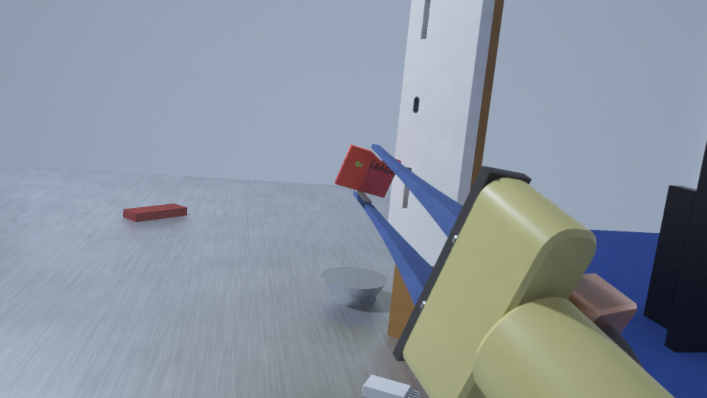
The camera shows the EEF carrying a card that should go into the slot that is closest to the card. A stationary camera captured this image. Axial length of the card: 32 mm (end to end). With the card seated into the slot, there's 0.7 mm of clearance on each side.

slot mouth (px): [406, 188]
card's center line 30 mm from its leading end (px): [346, 165]
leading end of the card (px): [392, 179]
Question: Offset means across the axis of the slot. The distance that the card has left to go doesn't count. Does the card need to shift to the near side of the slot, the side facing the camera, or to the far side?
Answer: far
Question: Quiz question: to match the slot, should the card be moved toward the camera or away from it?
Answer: Away from it
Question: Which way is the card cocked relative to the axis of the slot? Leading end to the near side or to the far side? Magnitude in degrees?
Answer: near side, 26 degrees
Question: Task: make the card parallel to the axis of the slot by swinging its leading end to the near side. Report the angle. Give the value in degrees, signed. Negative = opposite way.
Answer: -26
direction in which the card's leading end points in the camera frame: [0.88, 0.24, 0.41]
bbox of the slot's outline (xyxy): [402, 167, 411, 209]
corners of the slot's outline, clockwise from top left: [406, 167], [411, 168], [406, 209], [402, 208]
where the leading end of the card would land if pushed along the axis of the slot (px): [411, 177]
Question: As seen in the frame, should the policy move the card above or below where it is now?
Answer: Below
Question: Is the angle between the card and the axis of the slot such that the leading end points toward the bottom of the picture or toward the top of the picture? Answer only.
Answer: down
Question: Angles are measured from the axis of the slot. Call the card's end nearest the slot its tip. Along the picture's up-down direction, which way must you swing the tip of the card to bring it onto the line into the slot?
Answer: Upward
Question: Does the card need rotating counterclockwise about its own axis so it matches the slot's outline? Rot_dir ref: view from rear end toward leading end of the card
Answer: yes
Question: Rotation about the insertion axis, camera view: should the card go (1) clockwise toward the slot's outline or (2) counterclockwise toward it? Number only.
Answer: 2
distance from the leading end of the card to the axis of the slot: 8 mm
